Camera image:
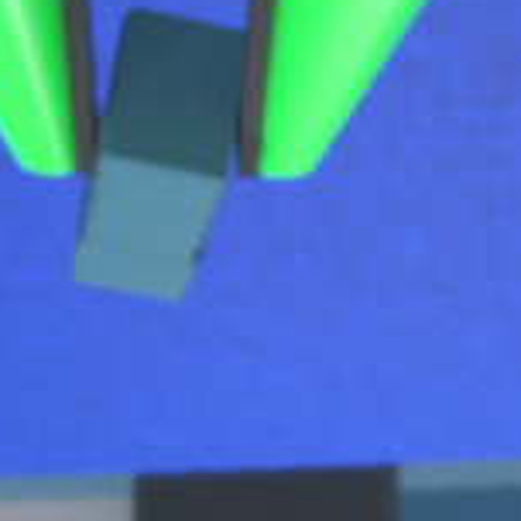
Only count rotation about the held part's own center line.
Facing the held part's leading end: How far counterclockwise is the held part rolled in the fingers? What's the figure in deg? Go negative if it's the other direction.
8.9
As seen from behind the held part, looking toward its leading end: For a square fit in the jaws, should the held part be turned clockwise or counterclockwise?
counterclockwise
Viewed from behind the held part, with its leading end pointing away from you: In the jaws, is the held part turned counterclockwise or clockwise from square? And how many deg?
8.9 degrees clockwise
